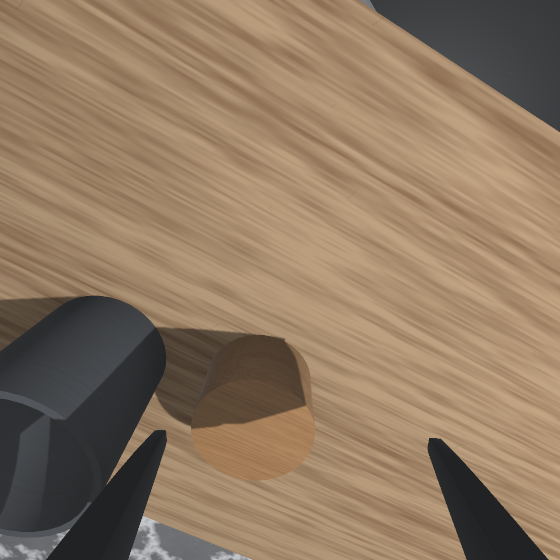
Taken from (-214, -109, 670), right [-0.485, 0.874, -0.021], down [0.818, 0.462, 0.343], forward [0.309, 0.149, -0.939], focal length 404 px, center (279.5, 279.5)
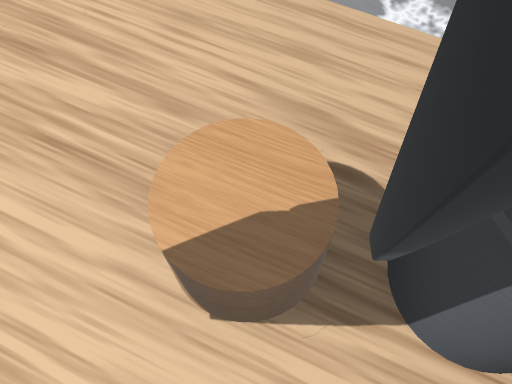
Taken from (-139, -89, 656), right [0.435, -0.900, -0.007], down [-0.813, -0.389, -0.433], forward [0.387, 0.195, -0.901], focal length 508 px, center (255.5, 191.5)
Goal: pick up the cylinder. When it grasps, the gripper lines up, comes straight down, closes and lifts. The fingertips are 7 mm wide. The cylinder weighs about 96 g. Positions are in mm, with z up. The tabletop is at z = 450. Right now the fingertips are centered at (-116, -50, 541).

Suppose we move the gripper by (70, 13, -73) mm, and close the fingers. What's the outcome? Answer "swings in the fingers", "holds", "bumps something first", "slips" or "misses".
slips

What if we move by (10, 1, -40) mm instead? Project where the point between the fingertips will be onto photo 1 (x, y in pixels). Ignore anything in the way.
(287, 396)

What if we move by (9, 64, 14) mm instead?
(426, 545)
